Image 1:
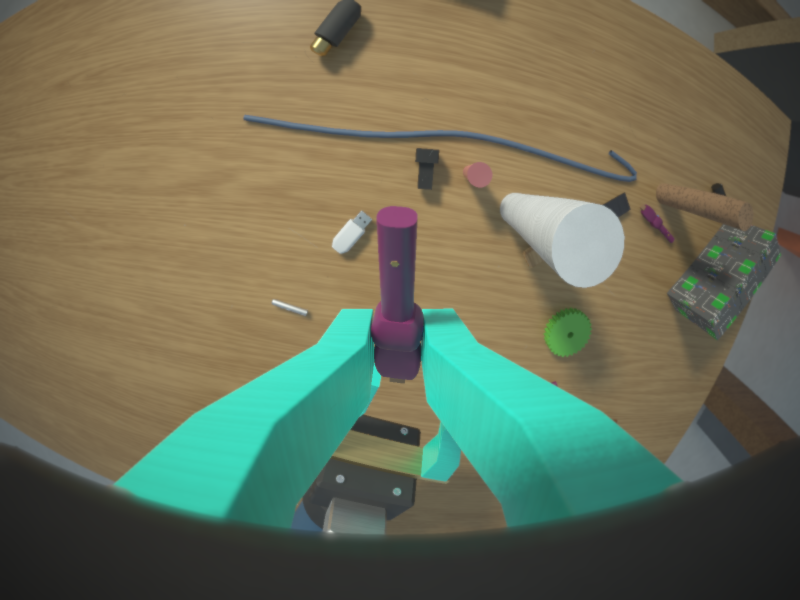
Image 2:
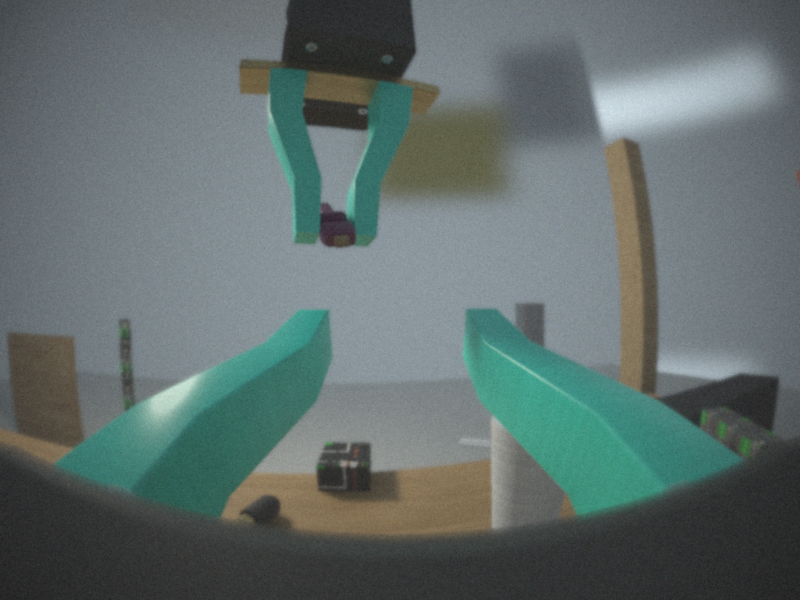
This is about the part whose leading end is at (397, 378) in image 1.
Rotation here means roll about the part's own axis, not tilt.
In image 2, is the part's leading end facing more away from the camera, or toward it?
toward
